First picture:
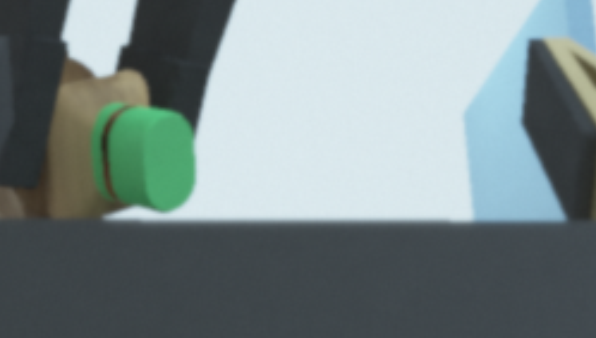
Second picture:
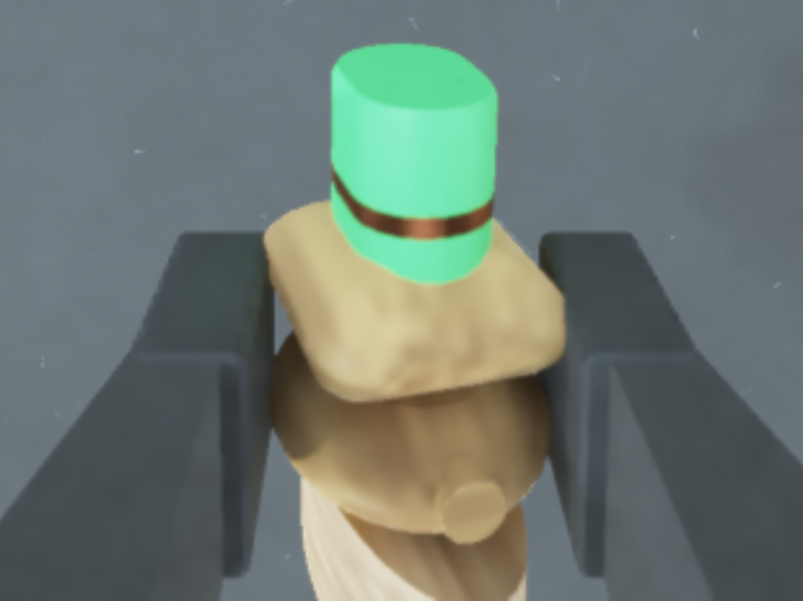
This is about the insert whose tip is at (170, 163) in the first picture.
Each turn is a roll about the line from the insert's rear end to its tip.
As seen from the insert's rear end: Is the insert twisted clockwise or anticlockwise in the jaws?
clockwise
